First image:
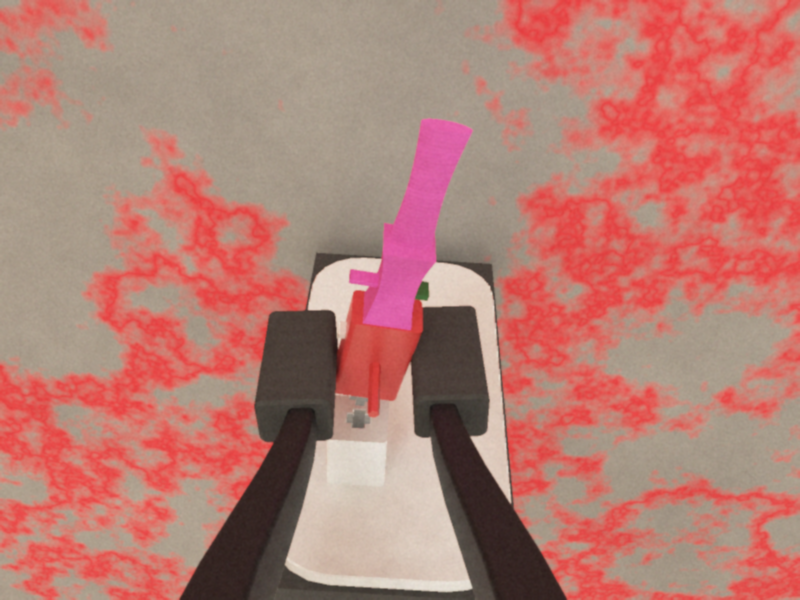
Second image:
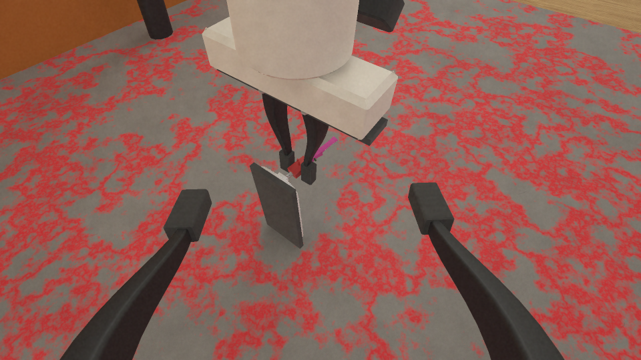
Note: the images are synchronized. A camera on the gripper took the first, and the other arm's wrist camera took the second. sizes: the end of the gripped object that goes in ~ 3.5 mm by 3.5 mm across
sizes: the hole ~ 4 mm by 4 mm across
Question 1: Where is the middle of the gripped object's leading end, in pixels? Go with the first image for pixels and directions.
[359, 397]
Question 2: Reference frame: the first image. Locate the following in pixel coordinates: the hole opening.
[358, 418]
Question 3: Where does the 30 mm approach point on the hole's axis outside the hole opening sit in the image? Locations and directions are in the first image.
[362, 280]
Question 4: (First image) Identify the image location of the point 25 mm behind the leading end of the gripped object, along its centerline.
[390, 301]
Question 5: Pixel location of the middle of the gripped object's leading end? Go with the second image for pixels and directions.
[287, 177]
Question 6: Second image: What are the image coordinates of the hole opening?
[284, 178]
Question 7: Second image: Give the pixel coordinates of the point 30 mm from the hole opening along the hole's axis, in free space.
[307, 157]
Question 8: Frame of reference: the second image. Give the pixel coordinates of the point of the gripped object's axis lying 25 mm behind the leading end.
[309, 159]
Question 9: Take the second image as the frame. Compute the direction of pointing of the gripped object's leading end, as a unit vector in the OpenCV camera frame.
[-0.73, 0.62, -0.28]
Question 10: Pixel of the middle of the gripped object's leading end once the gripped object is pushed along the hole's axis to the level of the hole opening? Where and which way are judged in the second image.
[284, 179]
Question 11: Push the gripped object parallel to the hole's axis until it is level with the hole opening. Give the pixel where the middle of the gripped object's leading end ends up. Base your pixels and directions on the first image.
[359, 412]
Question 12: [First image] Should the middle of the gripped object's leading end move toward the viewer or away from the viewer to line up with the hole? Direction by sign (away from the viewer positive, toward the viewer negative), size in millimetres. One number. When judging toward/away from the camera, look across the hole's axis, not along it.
-1
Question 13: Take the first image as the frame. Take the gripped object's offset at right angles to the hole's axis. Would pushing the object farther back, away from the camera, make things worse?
Yes
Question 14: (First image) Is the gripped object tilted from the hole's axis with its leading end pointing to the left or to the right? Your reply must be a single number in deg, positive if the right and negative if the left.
-9.2
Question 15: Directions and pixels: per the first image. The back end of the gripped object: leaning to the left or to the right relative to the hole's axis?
Right
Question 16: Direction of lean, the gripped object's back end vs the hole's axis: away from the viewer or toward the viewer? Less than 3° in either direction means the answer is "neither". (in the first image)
Toward
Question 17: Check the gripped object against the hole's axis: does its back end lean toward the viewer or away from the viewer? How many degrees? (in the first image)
8.7° toward
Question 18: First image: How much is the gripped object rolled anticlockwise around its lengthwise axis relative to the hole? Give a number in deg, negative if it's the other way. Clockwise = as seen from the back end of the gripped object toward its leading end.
2.7
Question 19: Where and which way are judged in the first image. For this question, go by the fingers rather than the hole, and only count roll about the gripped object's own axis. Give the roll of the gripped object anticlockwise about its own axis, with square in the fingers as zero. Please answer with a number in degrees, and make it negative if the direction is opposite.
-2.0
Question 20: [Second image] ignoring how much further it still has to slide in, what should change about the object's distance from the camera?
make it closer
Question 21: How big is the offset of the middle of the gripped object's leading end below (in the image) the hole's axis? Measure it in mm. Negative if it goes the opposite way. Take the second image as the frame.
1
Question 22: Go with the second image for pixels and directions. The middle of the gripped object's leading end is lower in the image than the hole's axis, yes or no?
Yes
